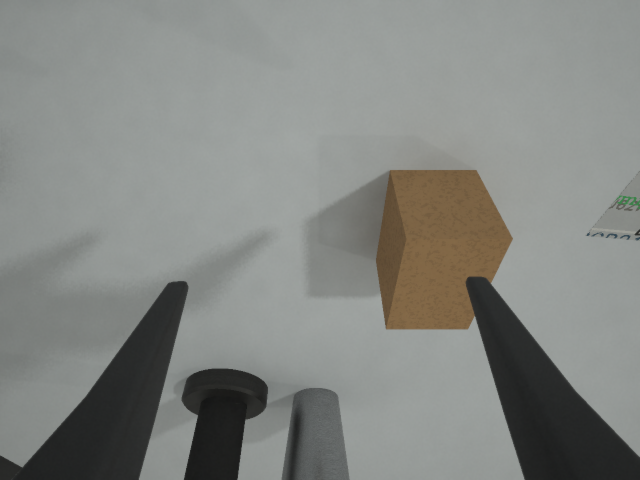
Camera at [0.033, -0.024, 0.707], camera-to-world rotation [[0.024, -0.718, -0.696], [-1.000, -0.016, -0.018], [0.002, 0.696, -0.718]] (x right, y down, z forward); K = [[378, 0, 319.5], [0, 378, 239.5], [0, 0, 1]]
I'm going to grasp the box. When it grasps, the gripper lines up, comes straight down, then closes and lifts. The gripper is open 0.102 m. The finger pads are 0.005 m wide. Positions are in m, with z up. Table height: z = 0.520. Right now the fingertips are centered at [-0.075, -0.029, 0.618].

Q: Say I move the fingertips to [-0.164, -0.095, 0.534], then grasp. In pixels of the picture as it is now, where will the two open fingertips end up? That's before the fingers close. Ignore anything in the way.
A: [341, 273] and [489, 270]

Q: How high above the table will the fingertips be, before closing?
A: 0.014 m

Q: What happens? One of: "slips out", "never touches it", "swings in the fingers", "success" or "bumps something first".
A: success
